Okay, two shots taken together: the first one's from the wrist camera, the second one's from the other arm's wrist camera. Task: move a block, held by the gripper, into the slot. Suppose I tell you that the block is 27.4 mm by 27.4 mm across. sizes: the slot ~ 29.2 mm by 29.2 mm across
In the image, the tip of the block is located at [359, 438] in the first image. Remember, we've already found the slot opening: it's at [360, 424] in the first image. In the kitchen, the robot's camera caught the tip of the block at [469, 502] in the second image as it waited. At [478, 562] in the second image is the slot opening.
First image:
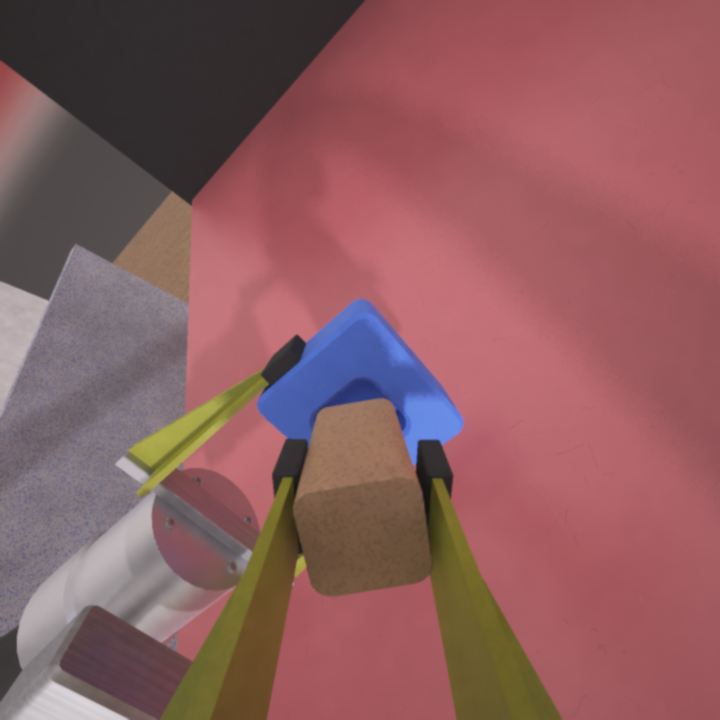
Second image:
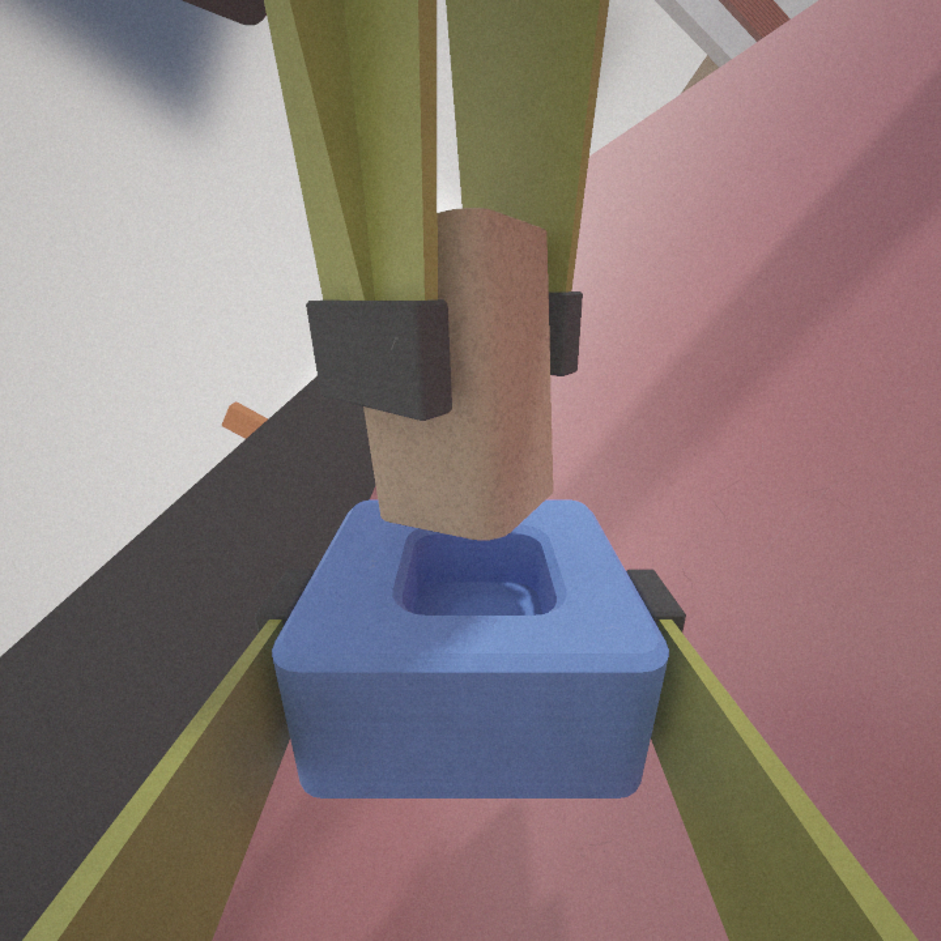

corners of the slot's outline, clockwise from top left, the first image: [307, 421], [364, 375], [412, 426], [356, 468]
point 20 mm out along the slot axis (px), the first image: [362, 454]
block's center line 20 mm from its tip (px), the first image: [361, 470]
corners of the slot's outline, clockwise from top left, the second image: [416, 527], [539, 527], [563, 609], [397, 609]
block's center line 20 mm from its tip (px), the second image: [460, 401]
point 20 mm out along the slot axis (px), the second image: [479, 472]
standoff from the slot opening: 13.3 mm
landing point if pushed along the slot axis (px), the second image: [469, 559]
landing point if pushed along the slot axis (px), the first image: [358, 419]

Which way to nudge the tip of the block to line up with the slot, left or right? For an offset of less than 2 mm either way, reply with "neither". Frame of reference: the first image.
neither

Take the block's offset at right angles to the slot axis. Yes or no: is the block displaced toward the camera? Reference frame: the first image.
Yes

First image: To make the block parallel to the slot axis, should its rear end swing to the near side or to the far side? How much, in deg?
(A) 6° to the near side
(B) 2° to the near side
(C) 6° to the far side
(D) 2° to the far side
C

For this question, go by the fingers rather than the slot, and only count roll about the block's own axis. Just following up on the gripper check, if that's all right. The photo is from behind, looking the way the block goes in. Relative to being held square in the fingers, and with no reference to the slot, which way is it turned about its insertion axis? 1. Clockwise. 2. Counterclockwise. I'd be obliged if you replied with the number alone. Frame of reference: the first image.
2

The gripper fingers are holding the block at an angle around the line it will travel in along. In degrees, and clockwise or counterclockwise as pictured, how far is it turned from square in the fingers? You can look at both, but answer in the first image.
10 degrees, counterclockwise

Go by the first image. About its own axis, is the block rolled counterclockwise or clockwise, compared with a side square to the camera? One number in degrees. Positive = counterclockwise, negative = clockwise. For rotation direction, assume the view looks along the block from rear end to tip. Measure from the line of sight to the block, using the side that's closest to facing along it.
7

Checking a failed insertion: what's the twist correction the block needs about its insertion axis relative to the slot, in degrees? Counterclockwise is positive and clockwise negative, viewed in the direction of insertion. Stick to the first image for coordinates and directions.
31°

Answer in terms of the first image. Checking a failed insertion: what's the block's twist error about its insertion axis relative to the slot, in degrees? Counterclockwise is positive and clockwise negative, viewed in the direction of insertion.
-31°
